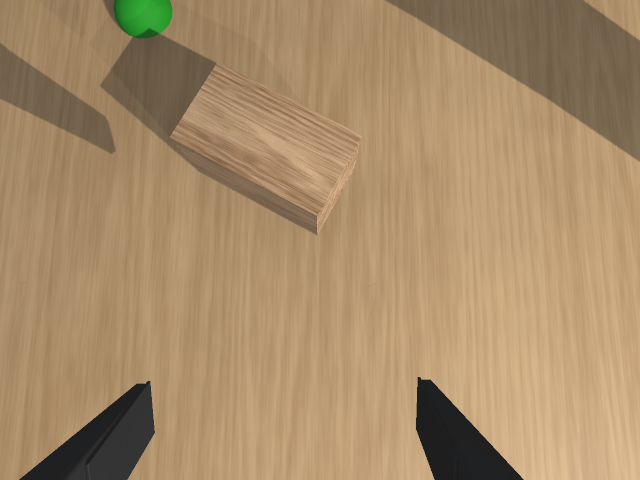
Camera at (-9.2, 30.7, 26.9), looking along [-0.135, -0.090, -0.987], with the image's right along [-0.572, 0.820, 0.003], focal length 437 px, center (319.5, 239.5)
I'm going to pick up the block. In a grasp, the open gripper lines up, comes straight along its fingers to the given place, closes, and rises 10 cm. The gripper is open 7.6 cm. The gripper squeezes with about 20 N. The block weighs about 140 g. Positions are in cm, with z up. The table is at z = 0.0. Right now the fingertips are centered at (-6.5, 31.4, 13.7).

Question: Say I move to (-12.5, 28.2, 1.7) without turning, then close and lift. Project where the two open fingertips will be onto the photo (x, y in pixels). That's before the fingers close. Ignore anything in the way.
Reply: (249, 240) and (379, 239)

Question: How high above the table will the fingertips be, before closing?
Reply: 1.7 cm

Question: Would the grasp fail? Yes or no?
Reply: Yes

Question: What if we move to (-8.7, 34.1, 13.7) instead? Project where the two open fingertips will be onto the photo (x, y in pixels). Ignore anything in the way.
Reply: (271, 398) and (533, 394)

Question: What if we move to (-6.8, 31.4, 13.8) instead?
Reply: (158, 399) and (422, 395)

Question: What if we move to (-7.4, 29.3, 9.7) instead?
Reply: (162, 333) and (359, 330)

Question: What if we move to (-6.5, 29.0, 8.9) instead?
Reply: (149, 344) and (339, 342)

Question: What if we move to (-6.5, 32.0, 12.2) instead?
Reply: (185, 407) and (421, 404)

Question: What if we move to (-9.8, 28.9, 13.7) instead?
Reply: (153, 264) and (403, 261)

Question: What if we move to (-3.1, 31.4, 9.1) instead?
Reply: (141, 458) and (341, 455)
